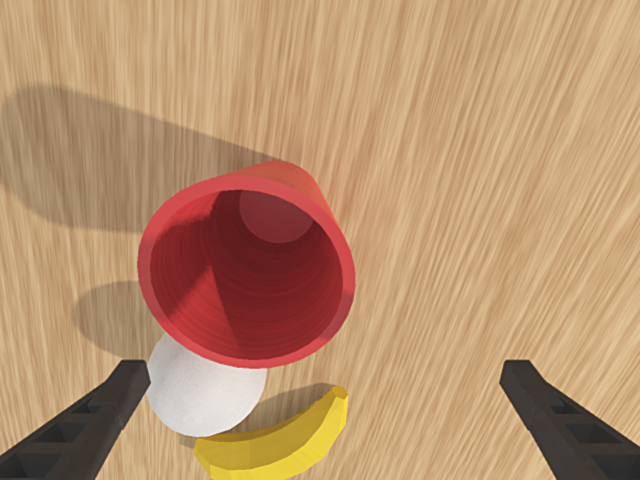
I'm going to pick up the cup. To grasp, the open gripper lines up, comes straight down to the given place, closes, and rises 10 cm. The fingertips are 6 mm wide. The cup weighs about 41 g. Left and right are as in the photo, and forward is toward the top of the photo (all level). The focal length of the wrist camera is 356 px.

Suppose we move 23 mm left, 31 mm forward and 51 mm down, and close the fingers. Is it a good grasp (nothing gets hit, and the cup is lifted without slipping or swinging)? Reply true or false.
true
